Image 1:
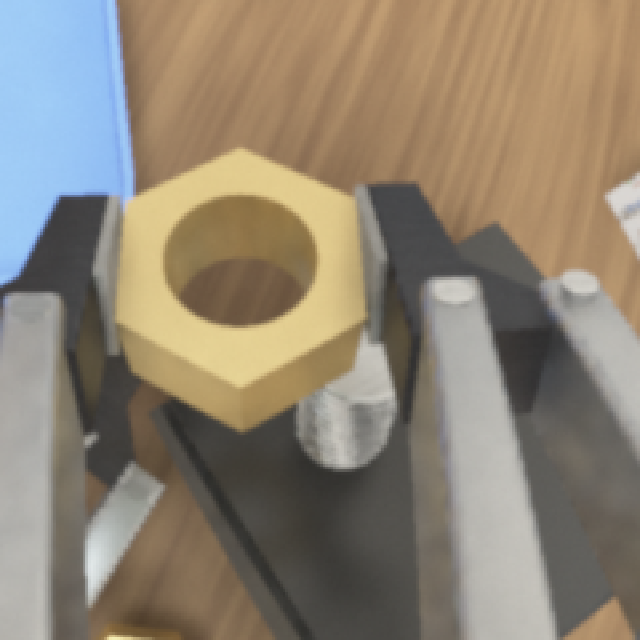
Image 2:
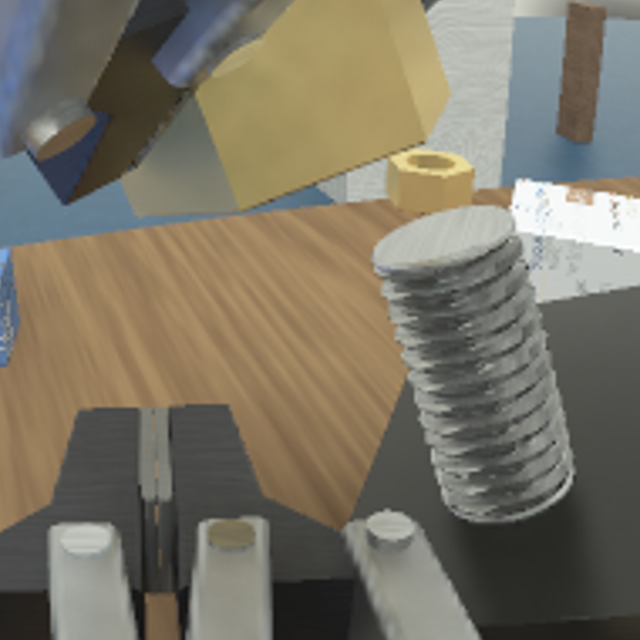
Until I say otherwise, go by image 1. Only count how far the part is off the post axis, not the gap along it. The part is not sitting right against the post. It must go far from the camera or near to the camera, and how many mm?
Far from the camera, by 5.8 mm.

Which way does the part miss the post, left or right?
left

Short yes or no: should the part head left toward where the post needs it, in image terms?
No
